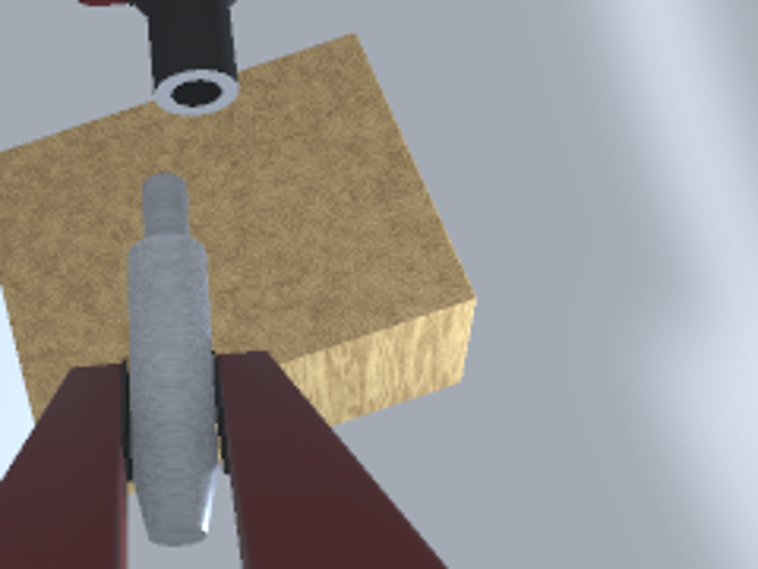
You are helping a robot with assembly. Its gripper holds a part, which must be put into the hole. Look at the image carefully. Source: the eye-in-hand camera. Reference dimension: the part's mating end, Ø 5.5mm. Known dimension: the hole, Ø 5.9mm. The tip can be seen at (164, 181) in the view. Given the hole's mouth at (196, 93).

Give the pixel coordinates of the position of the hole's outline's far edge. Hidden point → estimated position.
(197, 106)
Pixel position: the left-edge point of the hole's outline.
(170, 95)
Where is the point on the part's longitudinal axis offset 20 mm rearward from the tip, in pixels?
(169, 321)
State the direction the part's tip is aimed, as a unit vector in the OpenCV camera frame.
[-0.06, -0.85, 0.52]
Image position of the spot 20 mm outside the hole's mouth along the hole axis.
(213, 255)
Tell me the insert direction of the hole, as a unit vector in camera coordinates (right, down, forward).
[-0.10, -0.93, 0.35]
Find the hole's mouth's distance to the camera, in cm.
12.8 cm
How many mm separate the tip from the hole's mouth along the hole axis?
4 mm
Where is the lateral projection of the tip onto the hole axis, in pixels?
(199, 121)
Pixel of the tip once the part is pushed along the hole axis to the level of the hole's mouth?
(161, 155)
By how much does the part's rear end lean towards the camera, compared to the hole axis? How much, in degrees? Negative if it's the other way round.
11
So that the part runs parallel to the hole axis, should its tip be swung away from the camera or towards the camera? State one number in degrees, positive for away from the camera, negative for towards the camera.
-11
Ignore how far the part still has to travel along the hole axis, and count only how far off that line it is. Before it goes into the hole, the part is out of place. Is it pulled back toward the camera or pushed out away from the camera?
Pushed out
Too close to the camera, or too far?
Too far.
